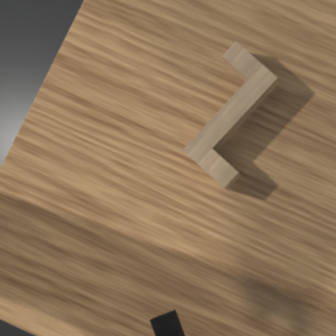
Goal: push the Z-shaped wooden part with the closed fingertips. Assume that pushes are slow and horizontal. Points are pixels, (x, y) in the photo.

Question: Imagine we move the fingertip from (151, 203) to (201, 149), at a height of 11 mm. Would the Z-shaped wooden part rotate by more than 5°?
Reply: No.
